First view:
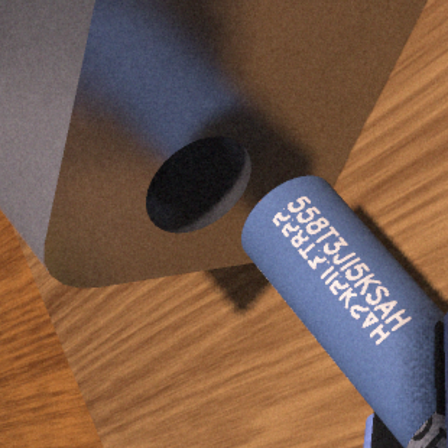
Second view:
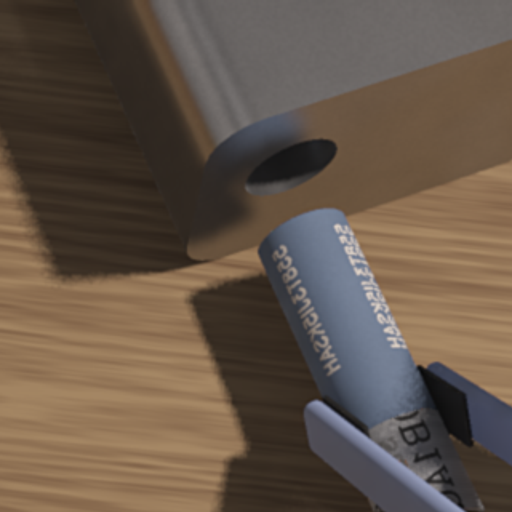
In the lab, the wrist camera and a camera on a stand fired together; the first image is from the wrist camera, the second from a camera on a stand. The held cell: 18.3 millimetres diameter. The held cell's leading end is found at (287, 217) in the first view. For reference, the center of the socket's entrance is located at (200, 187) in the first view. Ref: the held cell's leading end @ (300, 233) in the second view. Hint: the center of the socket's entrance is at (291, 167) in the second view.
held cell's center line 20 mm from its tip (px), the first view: (357, 301)
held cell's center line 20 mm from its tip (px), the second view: (340, 321)
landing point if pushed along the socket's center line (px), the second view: (282, 196)
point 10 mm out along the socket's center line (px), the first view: (237, 228)

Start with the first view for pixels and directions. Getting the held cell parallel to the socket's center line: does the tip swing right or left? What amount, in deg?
2° left
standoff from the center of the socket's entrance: 9 mm

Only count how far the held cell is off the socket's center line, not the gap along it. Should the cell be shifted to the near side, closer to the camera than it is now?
Yes

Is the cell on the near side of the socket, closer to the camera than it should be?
No
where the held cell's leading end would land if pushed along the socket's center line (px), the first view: (256, 184)

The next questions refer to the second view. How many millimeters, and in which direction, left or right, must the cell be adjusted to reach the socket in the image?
4 mm, right

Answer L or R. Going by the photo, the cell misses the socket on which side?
L
